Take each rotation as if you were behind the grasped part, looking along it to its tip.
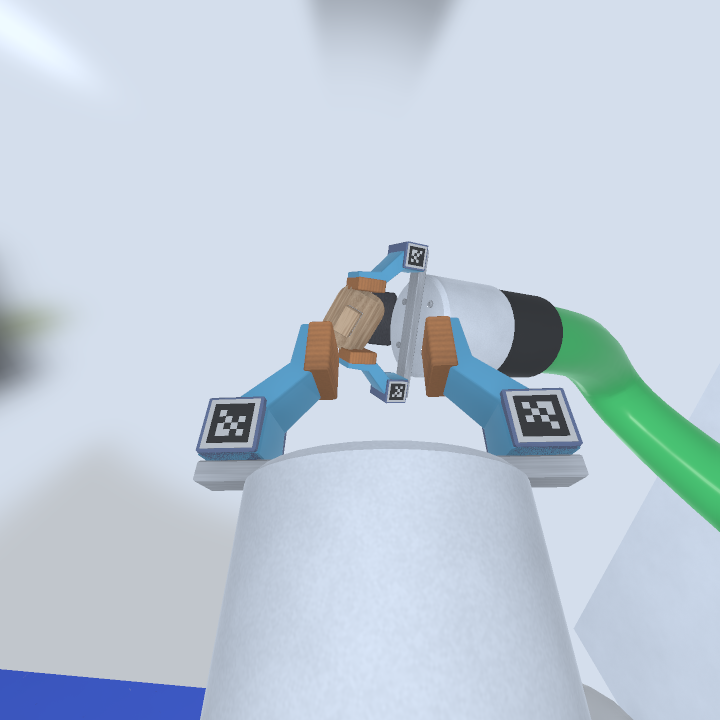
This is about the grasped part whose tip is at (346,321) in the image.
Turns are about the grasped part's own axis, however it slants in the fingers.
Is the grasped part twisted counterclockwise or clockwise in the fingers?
counterclockwise
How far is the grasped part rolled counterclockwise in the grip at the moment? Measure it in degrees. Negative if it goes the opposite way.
23.8
